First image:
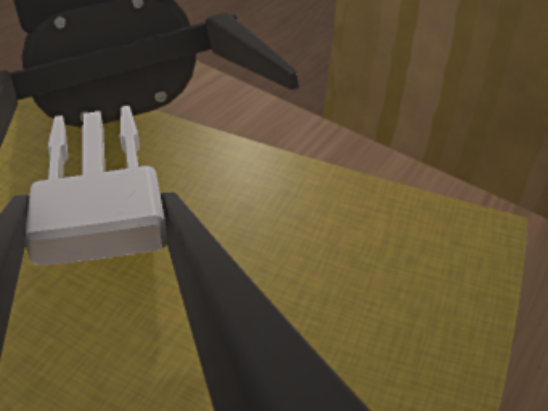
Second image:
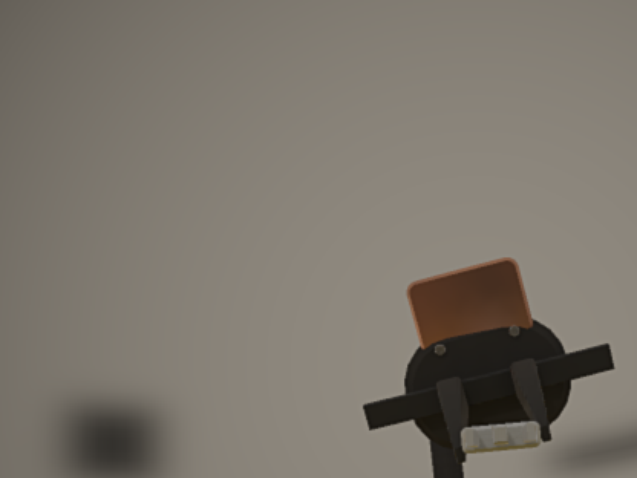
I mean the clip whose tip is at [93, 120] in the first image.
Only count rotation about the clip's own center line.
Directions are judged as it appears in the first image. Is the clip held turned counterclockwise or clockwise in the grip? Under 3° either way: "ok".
Counterclockwise
